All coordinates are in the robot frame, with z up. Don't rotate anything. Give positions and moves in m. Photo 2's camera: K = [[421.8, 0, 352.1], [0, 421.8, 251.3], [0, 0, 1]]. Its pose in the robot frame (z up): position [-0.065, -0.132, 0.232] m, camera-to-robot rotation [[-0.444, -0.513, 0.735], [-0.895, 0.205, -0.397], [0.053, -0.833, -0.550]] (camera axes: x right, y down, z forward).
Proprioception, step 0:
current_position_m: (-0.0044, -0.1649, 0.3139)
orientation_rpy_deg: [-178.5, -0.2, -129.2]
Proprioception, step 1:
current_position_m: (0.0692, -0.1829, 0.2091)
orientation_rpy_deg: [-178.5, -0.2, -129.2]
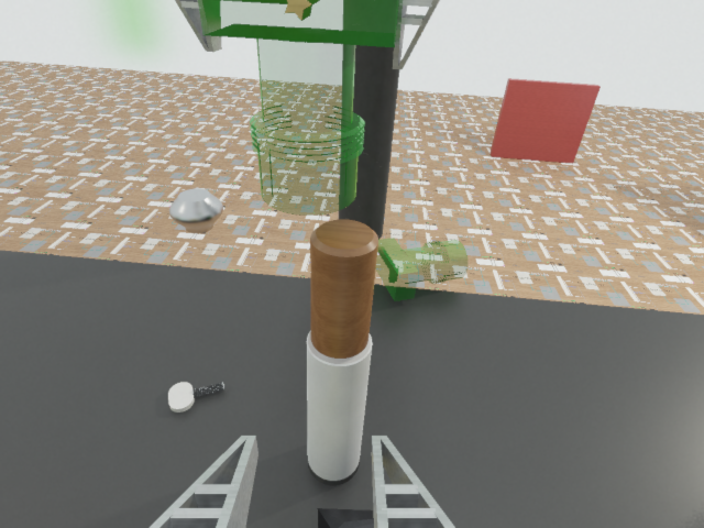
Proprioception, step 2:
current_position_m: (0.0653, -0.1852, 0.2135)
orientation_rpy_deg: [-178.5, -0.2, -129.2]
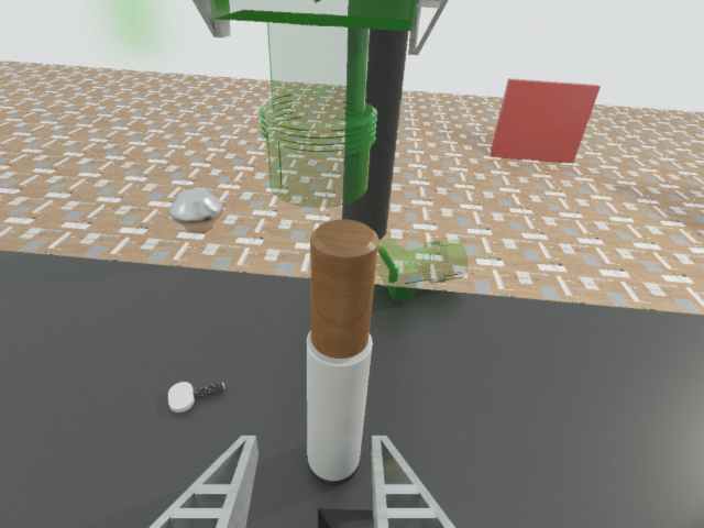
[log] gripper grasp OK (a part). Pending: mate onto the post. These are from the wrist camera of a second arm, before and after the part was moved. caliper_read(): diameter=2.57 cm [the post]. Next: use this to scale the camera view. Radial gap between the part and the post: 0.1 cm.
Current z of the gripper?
0.2135

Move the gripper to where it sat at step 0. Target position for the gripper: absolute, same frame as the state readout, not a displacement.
(-0.0044, -0.1649, 0.3139)
